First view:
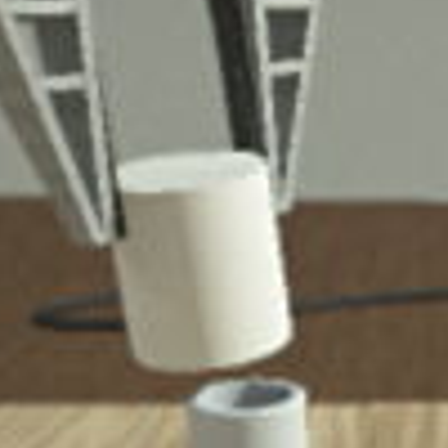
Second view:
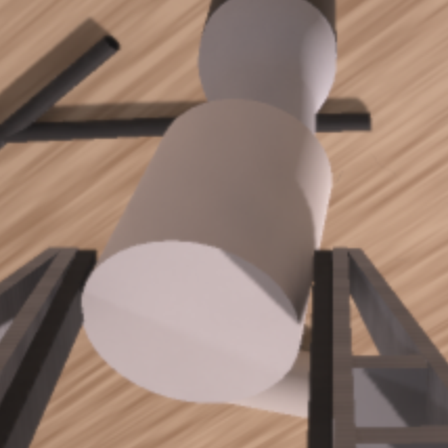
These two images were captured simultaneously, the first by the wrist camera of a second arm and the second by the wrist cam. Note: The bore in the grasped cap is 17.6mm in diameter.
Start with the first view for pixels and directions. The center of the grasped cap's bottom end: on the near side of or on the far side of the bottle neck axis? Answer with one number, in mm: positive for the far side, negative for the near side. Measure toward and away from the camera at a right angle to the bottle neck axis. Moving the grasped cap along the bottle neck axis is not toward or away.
5
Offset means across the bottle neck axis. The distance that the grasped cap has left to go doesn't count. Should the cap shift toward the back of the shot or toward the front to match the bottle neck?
Toward the front
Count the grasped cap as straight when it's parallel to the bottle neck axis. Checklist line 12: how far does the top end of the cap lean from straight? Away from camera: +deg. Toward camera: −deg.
-4.9°
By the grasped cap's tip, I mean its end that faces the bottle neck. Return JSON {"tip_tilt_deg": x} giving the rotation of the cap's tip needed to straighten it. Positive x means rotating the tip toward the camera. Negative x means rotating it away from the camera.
{"tip_tilt_deg": 4.9}
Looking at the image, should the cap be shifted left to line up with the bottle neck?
No
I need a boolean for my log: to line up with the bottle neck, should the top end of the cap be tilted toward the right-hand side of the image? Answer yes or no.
yes
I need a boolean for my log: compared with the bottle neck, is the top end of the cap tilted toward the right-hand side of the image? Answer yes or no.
no
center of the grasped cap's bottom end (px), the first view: [212, 342]
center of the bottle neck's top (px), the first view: [245, 395]
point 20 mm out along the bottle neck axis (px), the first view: [239, 262]
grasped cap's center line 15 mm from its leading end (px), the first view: [196, 245]
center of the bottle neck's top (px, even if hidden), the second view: [253, 179]
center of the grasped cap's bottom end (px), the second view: [245, 172]
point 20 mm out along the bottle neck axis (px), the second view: [241, 282]
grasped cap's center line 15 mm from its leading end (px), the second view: [216, 252]
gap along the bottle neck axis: 7 mm
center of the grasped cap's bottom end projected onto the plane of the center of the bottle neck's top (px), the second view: [249, 141]
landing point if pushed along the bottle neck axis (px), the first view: [215, 387]
